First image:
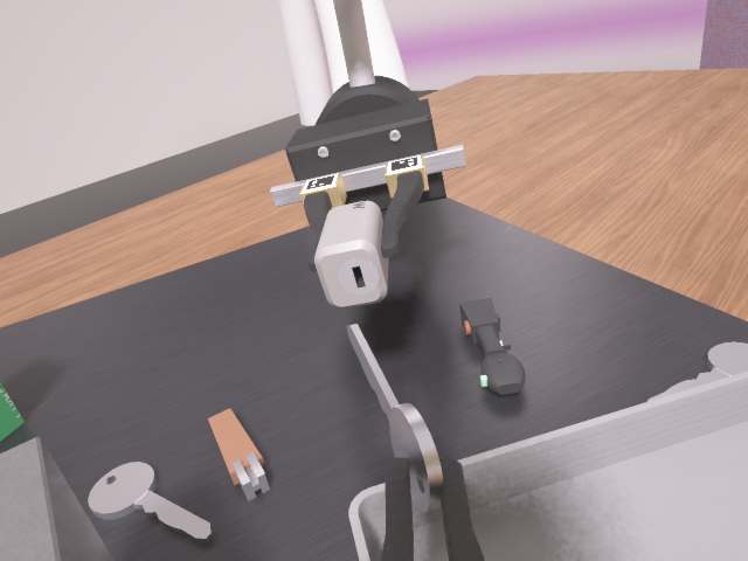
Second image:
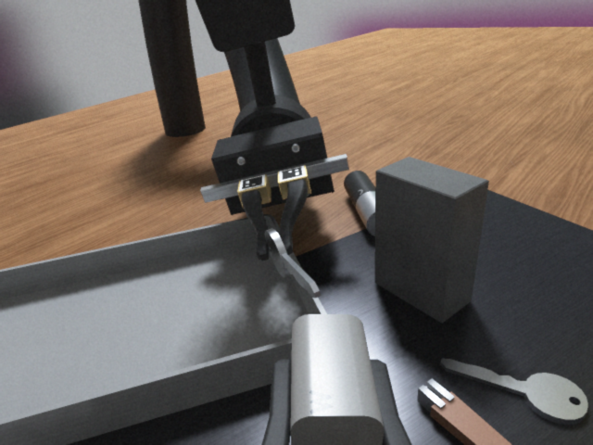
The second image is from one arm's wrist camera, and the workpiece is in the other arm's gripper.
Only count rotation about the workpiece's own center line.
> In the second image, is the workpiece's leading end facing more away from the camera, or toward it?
toward
